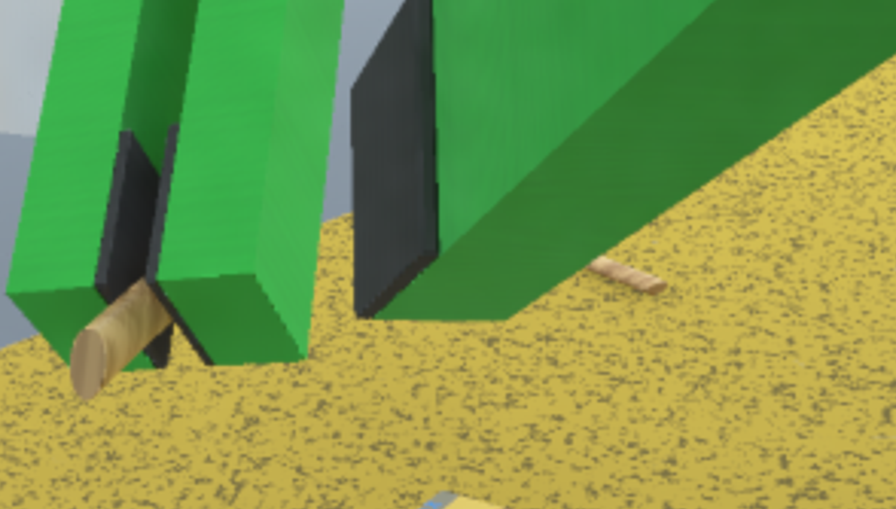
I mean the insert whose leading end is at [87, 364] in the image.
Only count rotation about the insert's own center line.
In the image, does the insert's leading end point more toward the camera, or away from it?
Toward
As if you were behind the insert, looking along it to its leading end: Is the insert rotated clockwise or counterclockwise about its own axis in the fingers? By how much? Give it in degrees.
Counterclockwise, 18 deg
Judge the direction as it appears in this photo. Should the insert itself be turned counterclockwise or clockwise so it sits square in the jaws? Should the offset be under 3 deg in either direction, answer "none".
Counterclockwise
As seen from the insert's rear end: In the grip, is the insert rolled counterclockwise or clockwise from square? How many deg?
Counterclockwise, 18 deg
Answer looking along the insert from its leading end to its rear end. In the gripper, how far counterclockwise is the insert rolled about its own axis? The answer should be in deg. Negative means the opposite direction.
-18
